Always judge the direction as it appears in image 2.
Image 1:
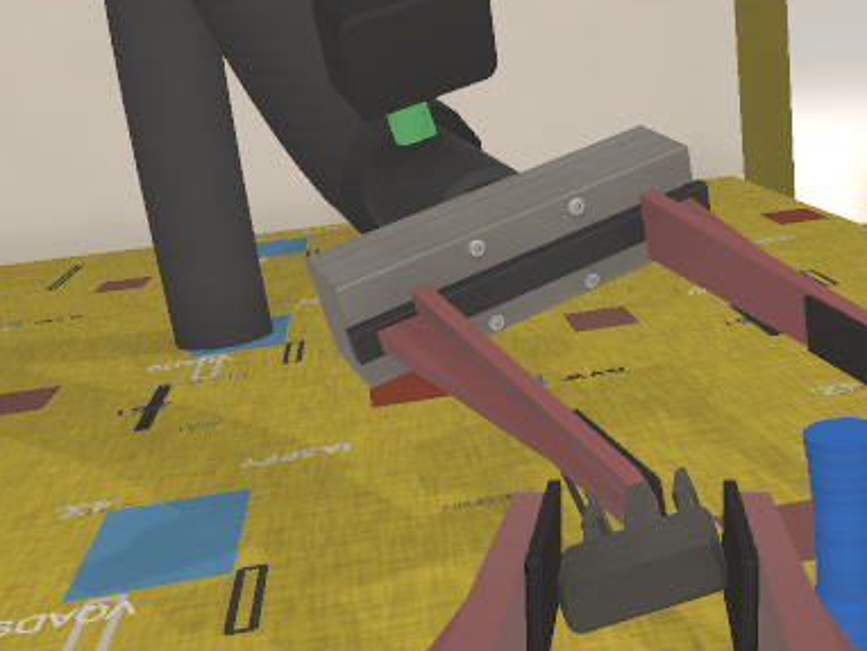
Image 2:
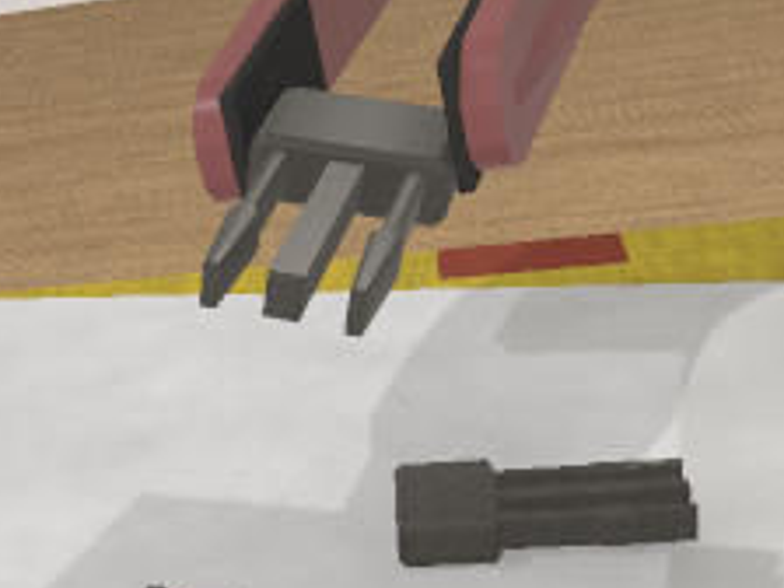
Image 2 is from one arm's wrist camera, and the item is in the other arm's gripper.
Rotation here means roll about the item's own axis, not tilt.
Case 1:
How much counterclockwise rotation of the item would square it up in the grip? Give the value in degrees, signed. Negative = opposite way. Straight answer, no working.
18
